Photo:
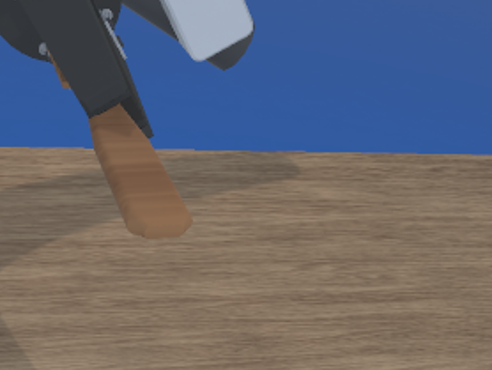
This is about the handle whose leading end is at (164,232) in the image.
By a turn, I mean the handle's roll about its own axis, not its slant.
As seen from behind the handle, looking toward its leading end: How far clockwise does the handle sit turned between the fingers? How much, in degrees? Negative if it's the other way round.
-29

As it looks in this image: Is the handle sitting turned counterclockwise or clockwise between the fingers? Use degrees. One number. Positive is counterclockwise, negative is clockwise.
-29

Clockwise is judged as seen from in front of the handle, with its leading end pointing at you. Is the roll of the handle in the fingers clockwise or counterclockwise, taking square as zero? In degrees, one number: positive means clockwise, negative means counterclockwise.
29
